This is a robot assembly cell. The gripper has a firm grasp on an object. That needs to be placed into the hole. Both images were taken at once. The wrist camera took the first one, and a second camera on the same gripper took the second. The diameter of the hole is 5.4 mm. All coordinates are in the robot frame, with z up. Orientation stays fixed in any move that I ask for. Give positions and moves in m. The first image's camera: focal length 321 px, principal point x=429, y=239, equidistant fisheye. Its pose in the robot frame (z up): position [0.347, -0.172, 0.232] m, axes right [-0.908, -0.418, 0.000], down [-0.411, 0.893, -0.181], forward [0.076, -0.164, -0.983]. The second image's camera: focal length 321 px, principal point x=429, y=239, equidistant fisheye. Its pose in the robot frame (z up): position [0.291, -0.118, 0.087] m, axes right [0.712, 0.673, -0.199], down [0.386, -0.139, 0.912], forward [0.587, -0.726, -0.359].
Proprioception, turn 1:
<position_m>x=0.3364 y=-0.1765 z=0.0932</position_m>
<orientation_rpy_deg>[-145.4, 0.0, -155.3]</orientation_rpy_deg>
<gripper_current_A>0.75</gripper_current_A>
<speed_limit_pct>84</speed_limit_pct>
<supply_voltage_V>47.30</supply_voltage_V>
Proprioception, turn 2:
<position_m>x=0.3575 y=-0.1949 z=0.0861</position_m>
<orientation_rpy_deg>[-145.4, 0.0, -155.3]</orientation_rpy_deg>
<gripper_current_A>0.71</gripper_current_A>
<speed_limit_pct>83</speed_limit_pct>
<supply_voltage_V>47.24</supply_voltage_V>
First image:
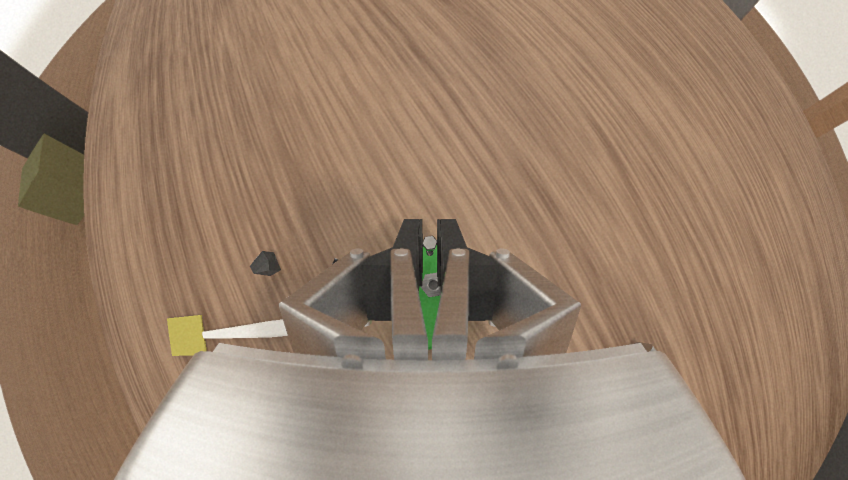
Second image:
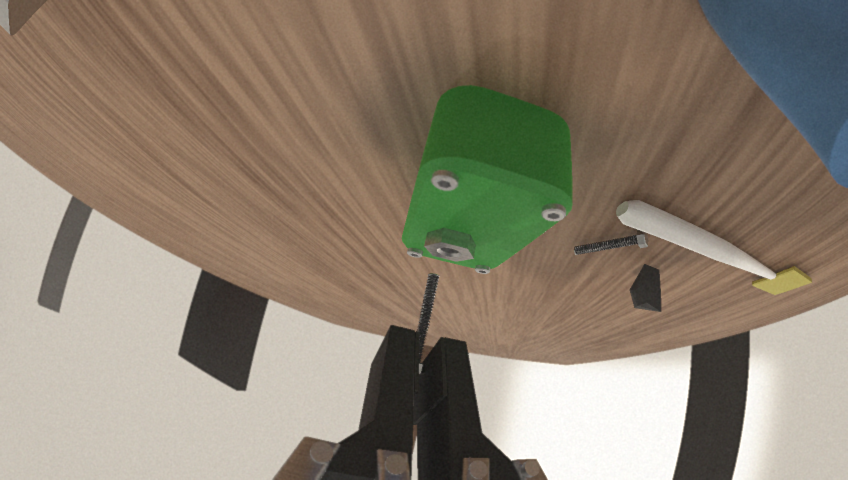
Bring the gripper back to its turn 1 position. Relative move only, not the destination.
x=-0.0211 y=0.0184 z=0.0071

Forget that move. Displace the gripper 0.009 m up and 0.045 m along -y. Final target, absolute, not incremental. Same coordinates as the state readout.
x=0.3575 y=-0.2399 z=0.0951

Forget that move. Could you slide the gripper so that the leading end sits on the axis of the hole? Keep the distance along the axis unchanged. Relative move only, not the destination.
x=-0.0091 y=0.0149 z=0.0000
